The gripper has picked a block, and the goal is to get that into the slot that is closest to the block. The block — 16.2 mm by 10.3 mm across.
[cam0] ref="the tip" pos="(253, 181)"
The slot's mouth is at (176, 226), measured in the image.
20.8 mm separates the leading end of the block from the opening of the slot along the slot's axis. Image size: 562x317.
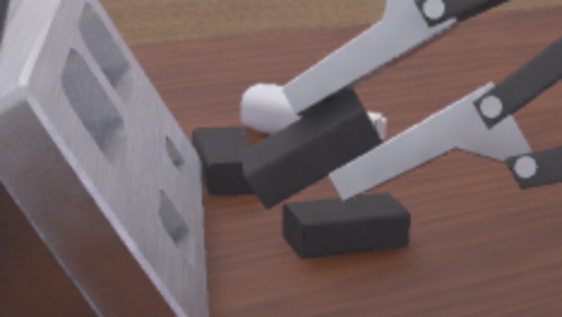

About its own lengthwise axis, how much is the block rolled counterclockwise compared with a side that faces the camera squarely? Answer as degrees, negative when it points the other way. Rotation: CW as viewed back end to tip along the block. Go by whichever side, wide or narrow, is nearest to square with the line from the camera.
+21.1

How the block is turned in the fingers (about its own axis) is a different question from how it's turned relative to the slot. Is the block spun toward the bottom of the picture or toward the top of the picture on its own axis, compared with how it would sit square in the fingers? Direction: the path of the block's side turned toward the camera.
Down

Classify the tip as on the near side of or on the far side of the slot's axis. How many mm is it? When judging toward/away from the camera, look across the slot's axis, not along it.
Can't tell exactly from this view: probably between 5 mm to the near side and 7 mm to the far side. A closer look or another angle would help.
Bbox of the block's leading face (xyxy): [240, 150, 267, 213]
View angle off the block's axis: 81.6°
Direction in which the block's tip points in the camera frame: [-0.86, 0.50, -0.01]
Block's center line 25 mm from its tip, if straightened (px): (349, 126)
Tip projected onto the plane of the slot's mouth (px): (176, 224)
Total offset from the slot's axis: 1 mm
